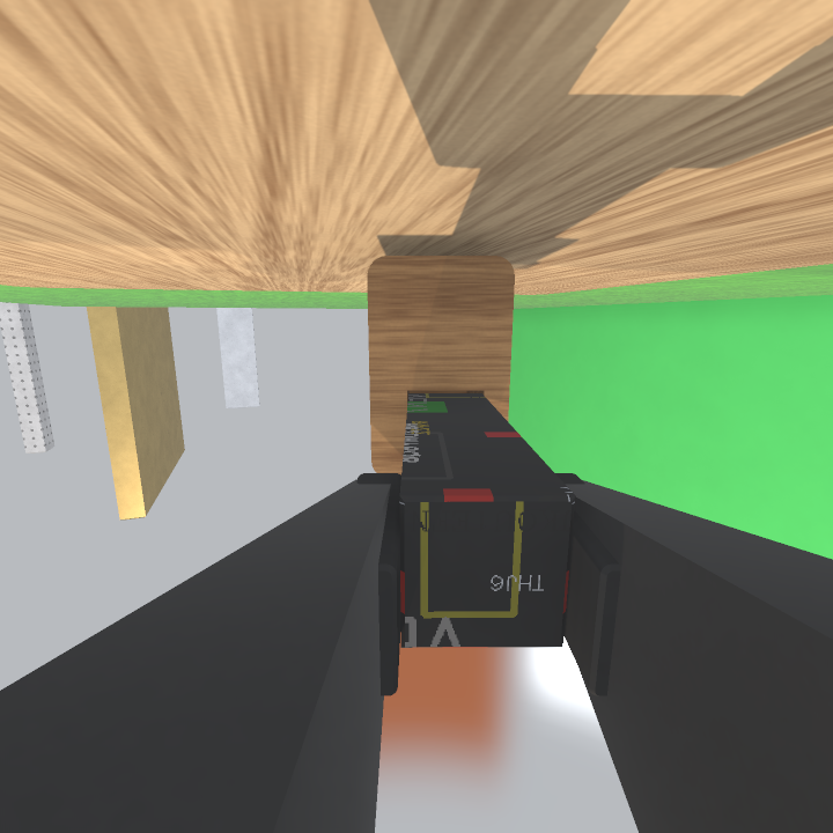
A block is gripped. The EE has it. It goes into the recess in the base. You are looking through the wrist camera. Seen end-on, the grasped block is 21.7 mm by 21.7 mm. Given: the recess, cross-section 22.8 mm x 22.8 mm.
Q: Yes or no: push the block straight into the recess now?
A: Yes. It's lined up and straight, so push it straight in.
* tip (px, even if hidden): (444, 428)
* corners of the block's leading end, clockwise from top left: (410, 395), (479, 395), (477, 461), (410, 461)
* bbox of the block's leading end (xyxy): [410, 395, 479, 461]
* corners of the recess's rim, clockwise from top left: (407, 390), (484, 390), (481, 463), (407, 463)
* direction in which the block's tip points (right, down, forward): [0.00, -0.22, 0.98]
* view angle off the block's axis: 14.5°
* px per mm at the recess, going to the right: 3.3
